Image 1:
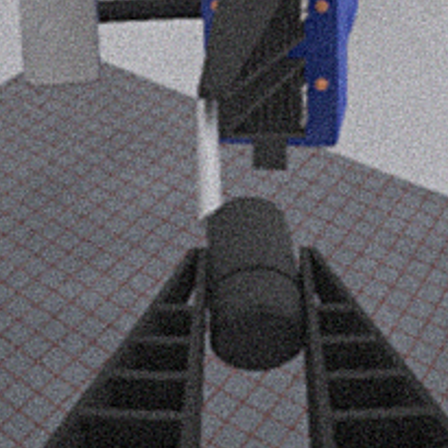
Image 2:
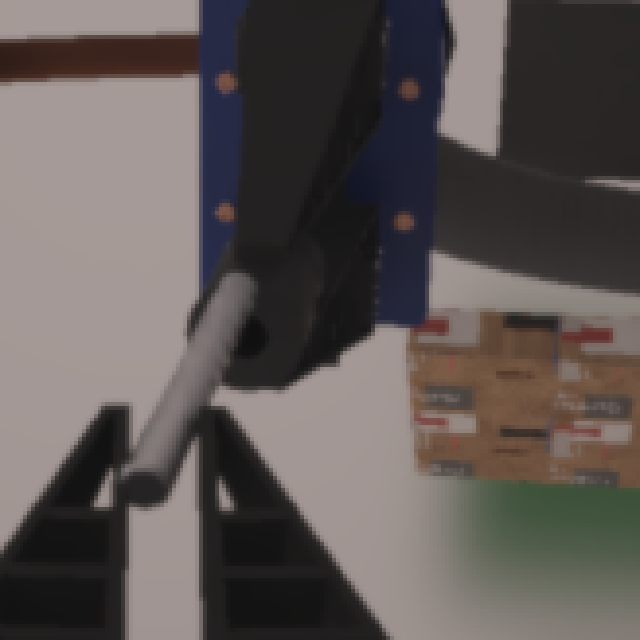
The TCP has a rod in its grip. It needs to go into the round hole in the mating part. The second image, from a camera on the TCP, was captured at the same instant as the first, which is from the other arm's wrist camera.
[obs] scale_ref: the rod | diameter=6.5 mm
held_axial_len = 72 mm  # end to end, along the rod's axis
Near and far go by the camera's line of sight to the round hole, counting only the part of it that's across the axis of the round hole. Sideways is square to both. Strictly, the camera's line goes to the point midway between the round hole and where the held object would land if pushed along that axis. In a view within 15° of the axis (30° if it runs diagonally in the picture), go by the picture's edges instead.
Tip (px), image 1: (210, 223)
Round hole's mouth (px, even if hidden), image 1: (247, 230)
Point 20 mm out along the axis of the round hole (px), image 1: (242, 184)
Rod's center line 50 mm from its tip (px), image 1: (207, 122)
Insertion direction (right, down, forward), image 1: [0.06, 0.44, -0.90]
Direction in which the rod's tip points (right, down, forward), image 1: [0.06, 0.44, -0.90]
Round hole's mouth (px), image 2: (245, 336)
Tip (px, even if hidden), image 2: (238, 290)
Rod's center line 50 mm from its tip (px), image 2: (179, 412)
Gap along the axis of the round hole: 1.8 mm
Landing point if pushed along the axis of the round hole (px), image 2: (239, 286)
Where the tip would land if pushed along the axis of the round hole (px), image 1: (210, 227)

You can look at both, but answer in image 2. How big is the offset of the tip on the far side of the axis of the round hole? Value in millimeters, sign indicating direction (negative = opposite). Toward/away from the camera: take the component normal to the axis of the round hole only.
-8.0

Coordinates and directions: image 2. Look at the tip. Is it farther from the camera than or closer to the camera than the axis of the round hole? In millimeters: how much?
Closer, 8.0 mm

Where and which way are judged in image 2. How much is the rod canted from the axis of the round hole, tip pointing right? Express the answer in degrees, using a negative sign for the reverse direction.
0
